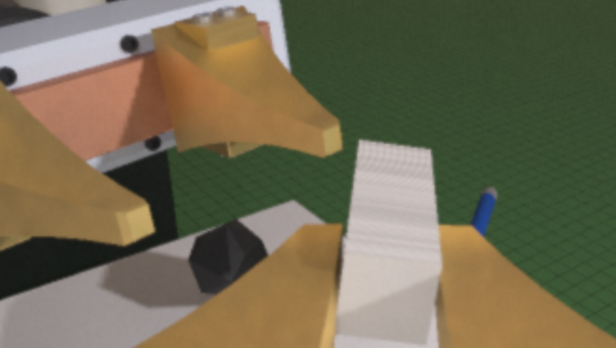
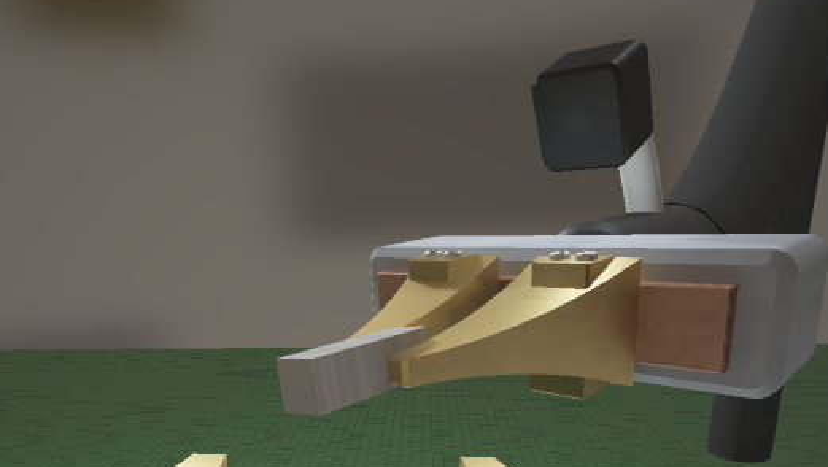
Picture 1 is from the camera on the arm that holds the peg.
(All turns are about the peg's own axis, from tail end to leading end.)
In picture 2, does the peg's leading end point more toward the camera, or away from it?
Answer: Toward

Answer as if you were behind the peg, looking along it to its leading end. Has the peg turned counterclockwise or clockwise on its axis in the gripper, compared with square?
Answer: Clockwise

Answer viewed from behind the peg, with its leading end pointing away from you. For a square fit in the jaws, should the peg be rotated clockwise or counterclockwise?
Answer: Counterclockwise
